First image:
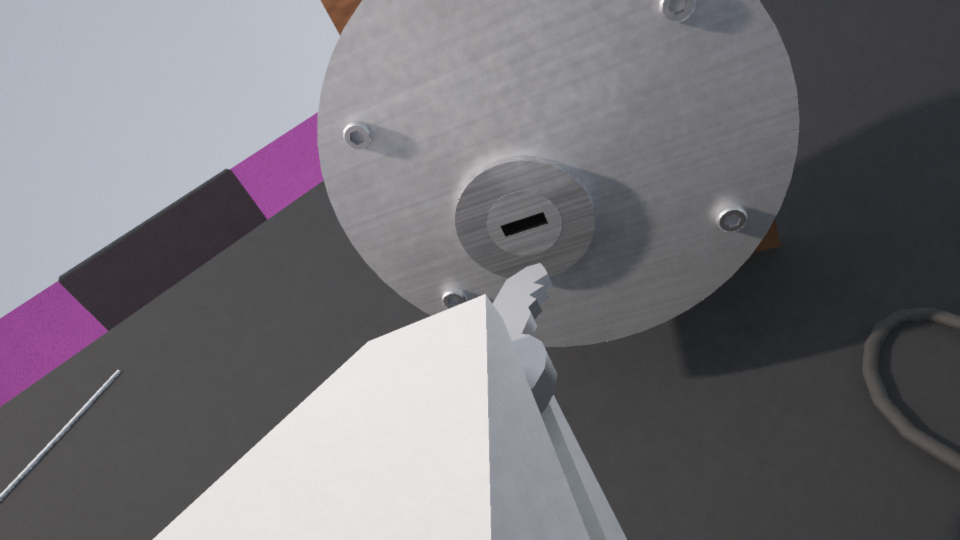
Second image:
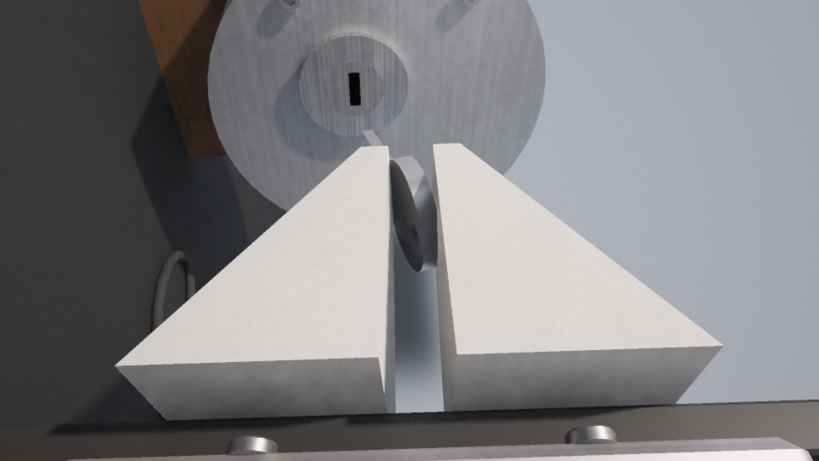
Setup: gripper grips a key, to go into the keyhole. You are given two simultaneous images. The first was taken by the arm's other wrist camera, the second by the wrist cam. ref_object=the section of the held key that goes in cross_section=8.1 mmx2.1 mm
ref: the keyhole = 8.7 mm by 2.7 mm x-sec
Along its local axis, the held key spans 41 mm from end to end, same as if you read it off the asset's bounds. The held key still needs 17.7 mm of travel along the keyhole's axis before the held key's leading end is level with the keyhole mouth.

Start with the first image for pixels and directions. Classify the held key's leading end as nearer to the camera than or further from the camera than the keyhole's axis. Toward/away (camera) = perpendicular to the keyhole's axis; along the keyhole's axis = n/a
nearer
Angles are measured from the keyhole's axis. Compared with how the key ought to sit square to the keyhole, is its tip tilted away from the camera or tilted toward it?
Away from the camera
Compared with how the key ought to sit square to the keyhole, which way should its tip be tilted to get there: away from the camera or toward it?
Toward it
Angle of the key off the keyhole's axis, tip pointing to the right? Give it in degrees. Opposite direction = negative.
12
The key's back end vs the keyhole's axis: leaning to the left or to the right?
left
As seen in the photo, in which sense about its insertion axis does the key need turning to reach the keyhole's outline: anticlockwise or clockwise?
clockwise
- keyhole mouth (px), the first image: [524, 224]
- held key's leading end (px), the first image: [536, 270]
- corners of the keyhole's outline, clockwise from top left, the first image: [500, 225], [543, 211], [548, 223], [505, 237]
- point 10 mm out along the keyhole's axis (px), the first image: [521, 254]
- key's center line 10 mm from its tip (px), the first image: [520, 302]
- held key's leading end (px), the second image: [365, 142]
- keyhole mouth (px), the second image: [354, 89]
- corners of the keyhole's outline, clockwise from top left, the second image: [348, 72], [359, 72], [361, 105], [350, 106]
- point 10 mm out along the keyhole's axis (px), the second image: [357, 110]
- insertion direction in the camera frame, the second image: [-0.14, -0.67, 0.73]
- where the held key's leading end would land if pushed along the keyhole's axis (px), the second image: [359, 102]
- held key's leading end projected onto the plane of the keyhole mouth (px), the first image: [539, 214]
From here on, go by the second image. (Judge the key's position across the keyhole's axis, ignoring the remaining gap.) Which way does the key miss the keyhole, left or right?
right
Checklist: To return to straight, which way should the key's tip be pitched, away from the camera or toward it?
The tip should be pitched 8° toward the camera.
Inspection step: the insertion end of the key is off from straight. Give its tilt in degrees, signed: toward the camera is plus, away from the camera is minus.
-8°
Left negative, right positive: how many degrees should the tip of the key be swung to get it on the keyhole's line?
11°
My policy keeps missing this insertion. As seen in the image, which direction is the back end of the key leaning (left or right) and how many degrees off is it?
Right, 11 degrees
